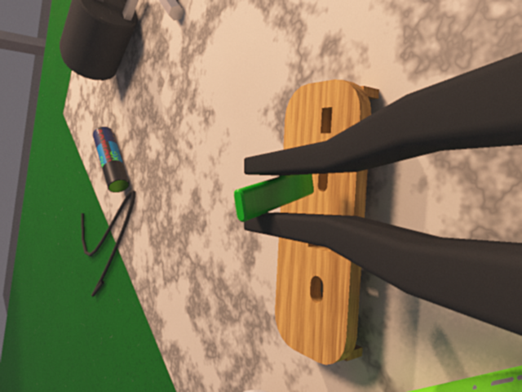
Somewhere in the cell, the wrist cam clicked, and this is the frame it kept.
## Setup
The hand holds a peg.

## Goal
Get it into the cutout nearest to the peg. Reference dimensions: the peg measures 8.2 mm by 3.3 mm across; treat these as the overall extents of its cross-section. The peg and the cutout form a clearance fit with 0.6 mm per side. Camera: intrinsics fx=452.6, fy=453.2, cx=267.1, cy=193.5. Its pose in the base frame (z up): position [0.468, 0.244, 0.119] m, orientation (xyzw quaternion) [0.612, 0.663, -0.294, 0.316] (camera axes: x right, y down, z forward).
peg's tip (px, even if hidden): (309, 181)
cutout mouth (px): (323, 177)
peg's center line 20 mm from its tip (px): (271, 194)
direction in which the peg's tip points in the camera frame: [0.57, -0.20, 0.80]
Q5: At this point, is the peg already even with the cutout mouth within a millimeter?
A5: no
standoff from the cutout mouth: 11 mm
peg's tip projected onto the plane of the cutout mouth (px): (334, 181)
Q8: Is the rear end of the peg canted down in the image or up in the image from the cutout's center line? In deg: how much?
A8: 10.9 deg down
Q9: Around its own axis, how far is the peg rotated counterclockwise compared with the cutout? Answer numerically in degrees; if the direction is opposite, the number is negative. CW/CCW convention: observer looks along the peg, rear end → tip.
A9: +4.4
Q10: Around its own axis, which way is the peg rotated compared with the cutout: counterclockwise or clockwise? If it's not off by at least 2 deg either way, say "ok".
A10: counterclockwise
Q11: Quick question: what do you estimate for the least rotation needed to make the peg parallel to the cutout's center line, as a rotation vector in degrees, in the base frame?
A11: [16, -11, 0]
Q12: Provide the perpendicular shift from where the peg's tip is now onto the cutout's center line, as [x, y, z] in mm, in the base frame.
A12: [-1.1, -5.1, 0.0]
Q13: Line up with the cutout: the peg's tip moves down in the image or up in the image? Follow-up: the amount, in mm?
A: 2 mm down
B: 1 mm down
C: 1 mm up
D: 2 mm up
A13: C
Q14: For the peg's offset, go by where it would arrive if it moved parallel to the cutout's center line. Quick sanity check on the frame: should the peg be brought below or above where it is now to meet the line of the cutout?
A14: Above
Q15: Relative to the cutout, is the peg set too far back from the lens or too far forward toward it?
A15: Too far forward toward the lens, 5 mm.
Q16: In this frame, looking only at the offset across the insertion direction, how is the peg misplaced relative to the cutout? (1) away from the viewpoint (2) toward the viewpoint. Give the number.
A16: 2
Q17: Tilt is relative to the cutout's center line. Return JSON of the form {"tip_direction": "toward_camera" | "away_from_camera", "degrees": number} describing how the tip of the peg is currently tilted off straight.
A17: {"tip_direction": "away_from_camera", "degrees": 16.0}
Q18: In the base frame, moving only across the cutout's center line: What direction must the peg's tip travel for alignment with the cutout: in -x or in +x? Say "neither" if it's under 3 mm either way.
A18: neither
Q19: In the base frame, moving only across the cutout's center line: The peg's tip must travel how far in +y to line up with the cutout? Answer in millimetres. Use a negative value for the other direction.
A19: -5
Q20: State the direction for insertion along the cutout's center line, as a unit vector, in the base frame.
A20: [0.00, 0.00, -1.00]
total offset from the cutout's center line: 5 mm
